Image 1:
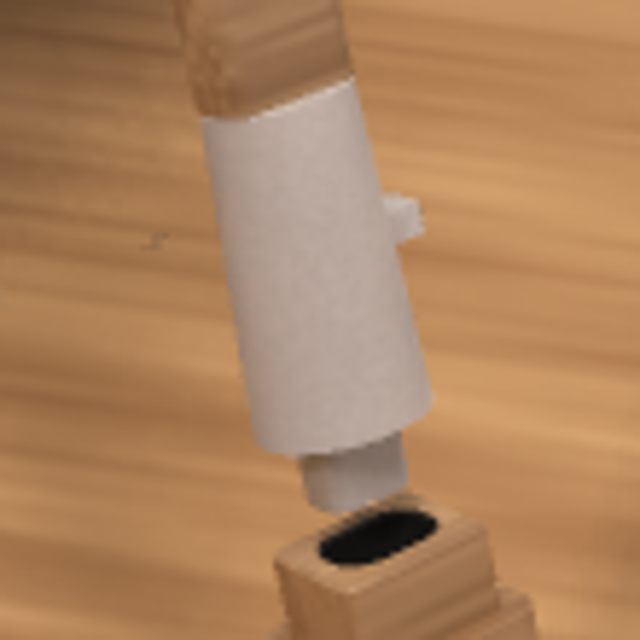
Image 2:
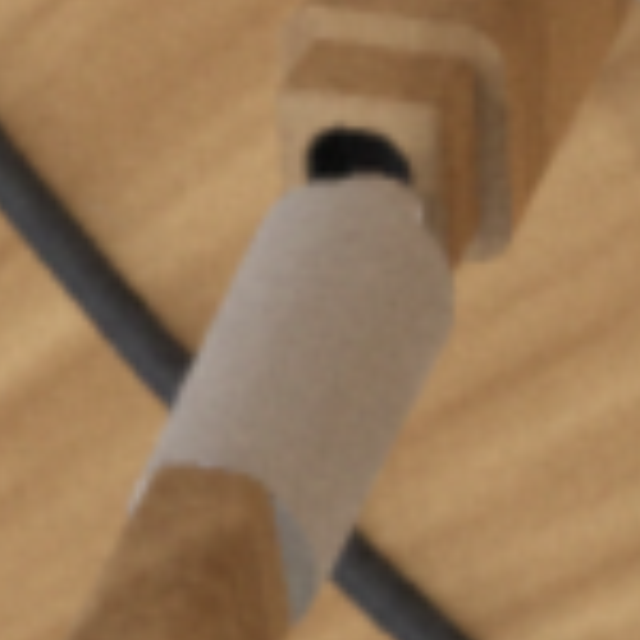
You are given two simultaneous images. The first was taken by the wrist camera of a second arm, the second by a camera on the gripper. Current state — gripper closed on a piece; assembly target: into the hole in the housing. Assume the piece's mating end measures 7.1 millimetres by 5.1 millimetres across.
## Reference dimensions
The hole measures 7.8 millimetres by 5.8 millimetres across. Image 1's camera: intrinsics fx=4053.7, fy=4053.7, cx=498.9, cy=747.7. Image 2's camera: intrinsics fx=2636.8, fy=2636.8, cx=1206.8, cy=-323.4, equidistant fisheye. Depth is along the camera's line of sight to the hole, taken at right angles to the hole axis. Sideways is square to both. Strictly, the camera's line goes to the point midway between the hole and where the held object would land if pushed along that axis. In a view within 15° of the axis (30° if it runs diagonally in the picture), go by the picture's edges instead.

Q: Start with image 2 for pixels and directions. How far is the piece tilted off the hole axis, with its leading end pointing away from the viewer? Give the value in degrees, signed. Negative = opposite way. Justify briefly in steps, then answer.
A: Leading end at (381, 228)
30 mm back along its center line: (214, 568)
If it were straight, that would be at (191, 548)
The difference has a component of 5.2 px away from the viewer
At about 15.0 px/mm, that's 5.2 / 15.0 = 0.3 mm
Its rear end leans asin(0.3 / 30) = 1° that way, so its leading end points toward the viewer
Final answer: -1
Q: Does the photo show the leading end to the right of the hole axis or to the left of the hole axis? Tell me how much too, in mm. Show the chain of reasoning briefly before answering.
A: Leading end at (381, 228), hole at (359, 192)
Gap along the axis ≈ 2.6 mm
Pushed straight in, it lands at (395, 204)
Its miss has a component of 36.5 px to the right
Scale that way ≈ 17.74 px/mm
Offset = 36.5 / 17.74 = 2.1 mm
Final answer: right, 2.1 mm
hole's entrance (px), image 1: (377, 537)
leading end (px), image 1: (359, 493)
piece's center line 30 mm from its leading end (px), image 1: (271, 75)
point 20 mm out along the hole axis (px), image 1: (318, 269)
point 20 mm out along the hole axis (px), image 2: (238, 386)
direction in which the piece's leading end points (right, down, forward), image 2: [0.00, -0.35, 0.94]
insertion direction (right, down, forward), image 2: [0.03, -0.32, 0.95]
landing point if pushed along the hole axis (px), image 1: (366, 526)
